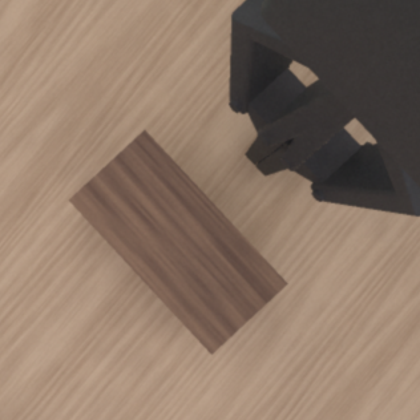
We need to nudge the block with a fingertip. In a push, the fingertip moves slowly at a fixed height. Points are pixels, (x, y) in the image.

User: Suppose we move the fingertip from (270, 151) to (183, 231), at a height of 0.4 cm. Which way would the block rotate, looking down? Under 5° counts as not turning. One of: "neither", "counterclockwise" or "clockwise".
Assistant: neither
